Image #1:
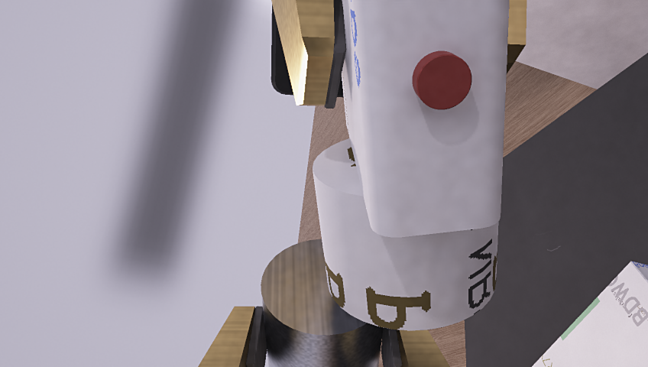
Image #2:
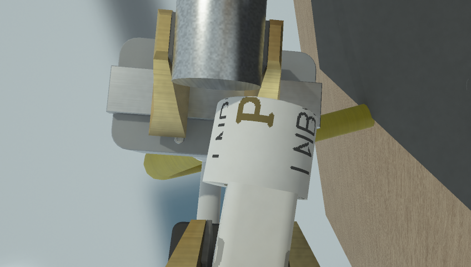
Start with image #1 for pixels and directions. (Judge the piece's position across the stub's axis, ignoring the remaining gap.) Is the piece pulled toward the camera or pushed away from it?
pulled
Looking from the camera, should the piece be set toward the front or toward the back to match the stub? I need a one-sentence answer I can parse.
It should be set toward the back.
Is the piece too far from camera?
No
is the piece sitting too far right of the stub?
yes
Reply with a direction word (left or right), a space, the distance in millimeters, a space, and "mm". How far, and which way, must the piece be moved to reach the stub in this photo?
left 15 mm
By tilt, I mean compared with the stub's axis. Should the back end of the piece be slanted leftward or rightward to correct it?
It should be slanted rightward.
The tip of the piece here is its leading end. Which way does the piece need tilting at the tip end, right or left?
Left
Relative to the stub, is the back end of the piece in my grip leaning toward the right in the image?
No
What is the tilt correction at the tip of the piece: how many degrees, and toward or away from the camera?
11° away from the camera
